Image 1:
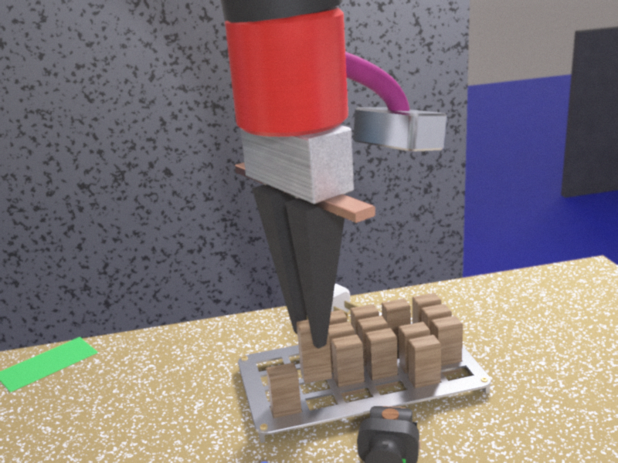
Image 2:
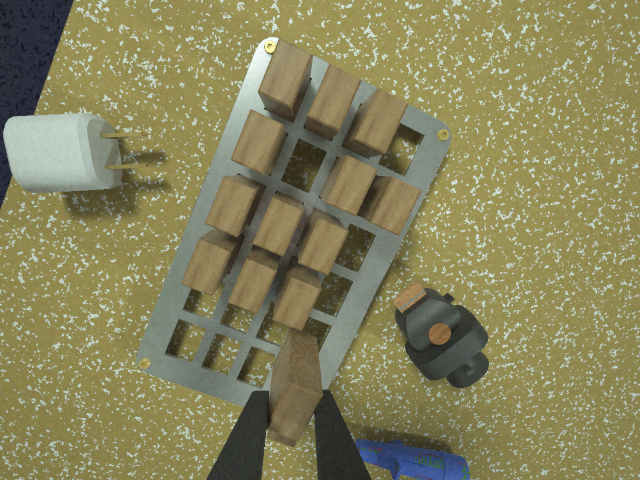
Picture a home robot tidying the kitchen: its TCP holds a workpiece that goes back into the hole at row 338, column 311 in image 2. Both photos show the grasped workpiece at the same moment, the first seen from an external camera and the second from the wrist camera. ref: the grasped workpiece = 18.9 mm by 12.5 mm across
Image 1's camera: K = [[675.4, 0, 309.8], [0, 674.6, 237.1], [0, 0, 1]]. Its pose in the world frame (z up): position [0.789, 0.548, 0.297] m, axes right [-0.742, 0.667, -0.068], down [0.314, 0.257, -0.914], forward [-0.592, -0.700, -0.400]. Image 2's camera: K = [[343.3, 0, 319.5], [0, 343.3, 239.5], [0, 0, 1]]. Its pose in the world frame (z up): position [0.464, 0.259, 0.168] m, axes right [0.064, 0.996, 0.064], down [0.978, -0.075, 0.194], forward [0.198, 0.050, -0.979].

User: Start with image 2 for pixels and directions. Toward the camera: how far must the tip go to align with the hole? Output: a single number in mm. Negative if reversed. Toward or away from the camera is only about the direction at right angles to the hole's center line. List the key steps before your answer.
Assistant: Image 2: tip at [294, 349], hole at [311, 338]
Image 1: tip at [316, 376], hole at [321, 401]
Let g be the gap along the axis, d the offset away from image 2's camera, and s the offset to the right in image 2
s ≈ -7.7 mm
In image 2 it looks 4.1 mm out along the axis: 0.46 g + 0.89 d + 0.04 s = 4.1
In image 1 it looks 16.9 mm out along the axis: 0.8 g - 0.37 d - 0.48 s = 16.9
Solving: g = 15.2 mm, d = -2.9 mm
Answer: -2.9

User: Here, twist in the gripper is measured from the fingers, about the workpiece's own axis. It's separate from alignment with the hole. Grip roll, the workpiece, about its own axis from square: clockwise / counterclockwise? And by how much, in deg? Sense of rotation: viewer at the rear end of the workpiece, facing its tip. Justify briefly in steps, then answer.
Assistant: Across its tip, its midline runs from [283, 344] to [306, 354]
Square in the fingers, that would run from [282, 349] to [307, 349]
So it's rolled about 24° clockwise
Answer: 24 deg clockwise

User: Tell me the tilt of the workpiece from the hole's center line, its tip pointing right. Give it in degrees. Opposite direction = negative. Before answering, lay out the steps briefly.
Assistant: Tip at [294, 349]
30 mm back along its center line: [294, 391]
If it were straight, that would be at [294, 391]
The difference has a component of 0.0 px left
At about 2.75 px/mm, that's 0.0 / 2.75 = 0.0 mm
Its rear end leans asin(0.0 / 30) = 0° that way
Answer: 0

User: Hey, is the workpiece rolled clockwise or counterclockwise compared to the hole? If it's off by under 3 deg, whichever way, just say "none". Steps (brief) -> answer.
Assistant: Across its tip, its midline runs from [283, 344] to [306, 354]
Matched to the hole, that would run from [283, 345] to [306, 353]
So it's rolled about 1° clockwise
Answer: none

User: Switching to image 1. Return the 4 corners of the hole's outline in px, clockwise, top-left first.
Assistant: [304, 398], [333, 392], [338, 404], [309, 410]

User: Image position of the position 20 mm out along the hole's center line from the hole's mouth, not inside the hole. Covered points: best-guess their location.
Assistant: [319, 377]

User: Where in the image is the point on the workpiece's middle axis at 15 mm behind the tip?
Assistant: [314, 357]

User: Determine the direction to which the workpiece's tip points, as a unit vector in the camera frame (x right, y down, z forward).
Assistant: [0.07, 0.91, 0.40]

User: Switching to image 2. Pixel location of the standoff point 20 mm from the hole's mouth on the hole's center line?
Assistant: [312, 360]

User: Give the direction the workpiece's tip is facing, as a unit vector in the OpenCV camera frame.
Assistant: [-0.06, -0.19, 0.98]

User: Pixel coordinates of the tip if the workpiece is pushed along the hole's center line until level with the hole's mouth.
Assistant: [295, 333]

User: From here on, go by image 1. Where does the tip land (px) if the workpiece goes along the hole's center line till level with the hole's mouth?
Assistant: [317, 394]

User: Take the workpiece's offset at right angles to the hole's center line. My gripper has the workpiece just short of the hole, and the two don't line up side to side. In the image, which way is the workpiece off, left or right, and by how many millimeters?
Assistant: Left, 2.4 mm

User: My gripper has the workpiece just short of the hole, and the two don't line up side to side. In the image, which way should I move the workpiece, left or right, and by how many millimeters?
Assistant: Right, 2.4 mm
